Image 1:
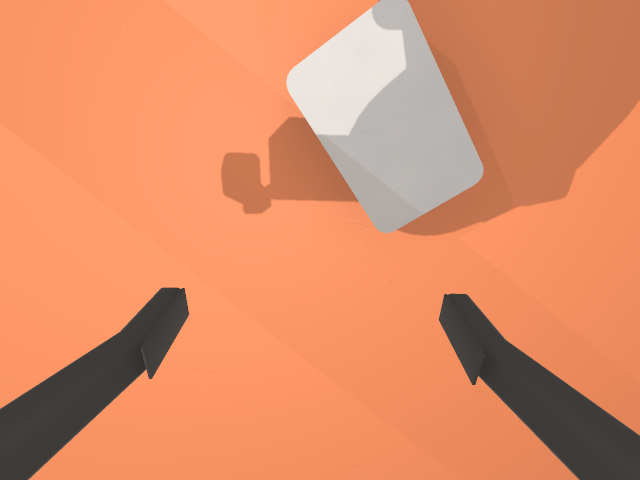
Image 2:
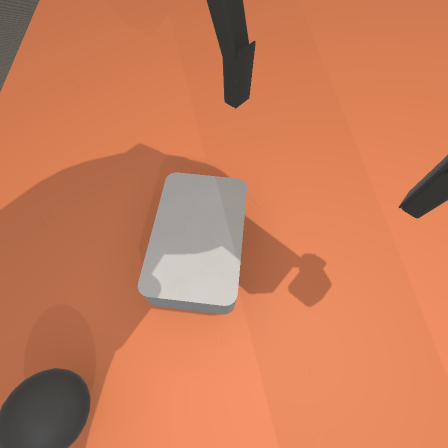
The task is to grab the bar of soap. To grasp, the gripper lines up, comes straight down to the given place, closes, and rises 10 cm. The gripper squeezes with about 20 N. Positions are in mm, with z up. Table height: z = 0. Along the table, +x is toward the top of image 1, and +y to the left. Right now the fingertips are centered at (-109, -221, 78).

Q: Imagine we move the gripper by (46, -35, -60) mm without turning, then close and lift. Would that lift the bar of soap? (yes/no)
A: yes

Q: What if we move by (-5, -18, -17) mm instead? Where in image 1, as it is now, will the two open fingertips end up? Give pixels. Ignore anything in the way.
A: (247, 287) and (467, 291)

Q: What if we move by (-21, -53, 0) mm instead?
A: (330, 346) and (566, 350)

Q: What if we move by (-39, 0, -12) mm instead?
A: (211, 358) and (418, 362)

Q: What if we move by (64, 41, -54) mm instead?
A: (113, 104) and (327, 110)

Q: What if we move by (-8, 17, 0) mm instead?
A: (145, 318) and (392, 323)

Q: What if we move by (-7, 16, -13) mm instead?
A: (162, 297) and (389, 302)
